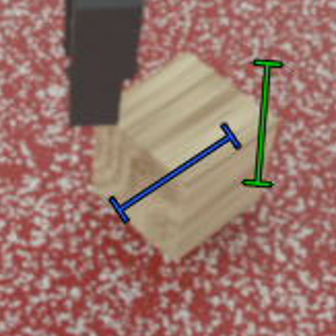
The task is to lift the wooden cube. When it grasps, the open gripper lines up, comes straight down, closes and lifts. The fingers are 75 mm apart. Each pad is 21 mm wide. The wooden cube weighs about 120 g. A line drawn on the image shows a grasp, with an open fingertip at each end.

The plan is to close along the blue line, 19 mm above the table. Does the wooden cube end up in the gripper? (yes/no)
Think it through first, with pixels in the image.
Open fingertips: (119, 210) and (230, 136)
Way in: clear.
The fingers overlap it by 40 mm from their tips.
Width at the pads: 59 mm
Once gripped, the pads press on it head-on.
Weight: about 120 g
Center of mass: (180, 156), 1 mm horizontally from the middle of where it's gripped
The pads can hold that.
Answer: yes
